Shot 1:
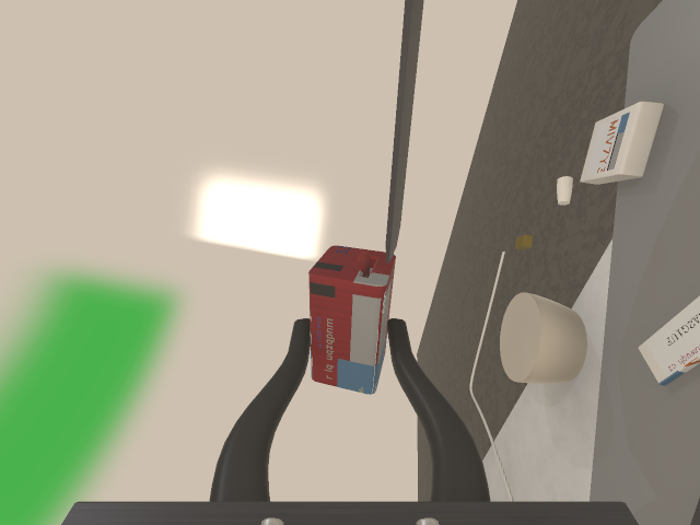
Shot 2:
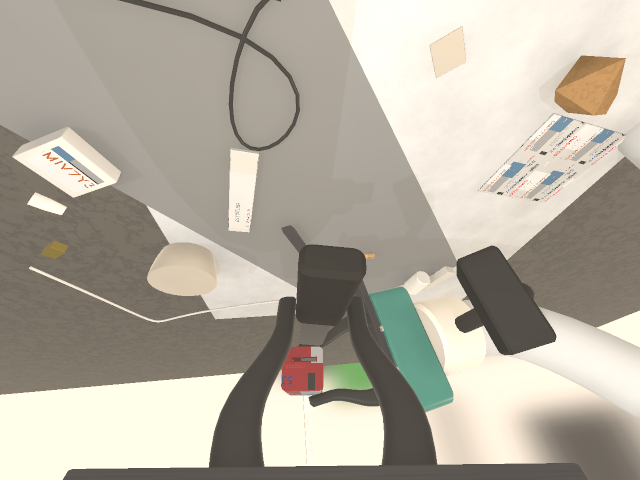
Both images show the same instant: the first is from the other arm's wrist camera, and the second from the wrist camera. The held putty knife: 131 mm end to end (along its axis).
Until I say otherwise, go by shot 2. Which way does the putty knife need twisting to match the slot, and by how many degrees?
Counterclockwise, 4°
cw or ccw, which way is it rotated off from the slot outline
cw
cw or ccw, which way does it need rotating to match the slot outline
ccw
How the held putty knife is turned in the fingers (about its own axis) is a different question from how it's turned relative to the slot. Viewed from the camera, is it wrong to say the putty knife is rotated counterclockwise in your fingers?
Yes
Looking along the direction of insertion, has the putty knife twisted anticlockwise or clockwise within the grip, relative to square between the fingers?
clockwise
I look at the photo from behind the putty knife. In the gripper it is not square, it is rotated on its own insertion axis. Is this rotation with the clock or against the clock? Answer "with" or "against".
with
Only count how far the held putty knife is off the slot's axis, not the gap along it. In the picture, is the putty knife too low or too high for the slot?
It's too high in the picture.
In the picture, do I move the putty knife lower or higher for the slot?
Move it lower in the picture.
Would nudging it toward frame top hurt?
Yes
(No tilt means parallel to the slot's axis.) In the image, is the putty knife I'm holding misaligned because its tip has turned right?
No
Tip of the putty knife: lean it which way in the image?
Right
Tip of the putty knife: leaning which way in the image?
Left
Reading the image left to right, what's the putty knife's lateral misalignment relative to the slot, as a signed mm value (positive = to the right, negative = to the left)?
+4.7 mm
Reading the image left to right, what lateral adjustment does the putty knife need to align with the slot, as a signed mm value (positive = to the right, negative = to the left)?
-4.7 mm
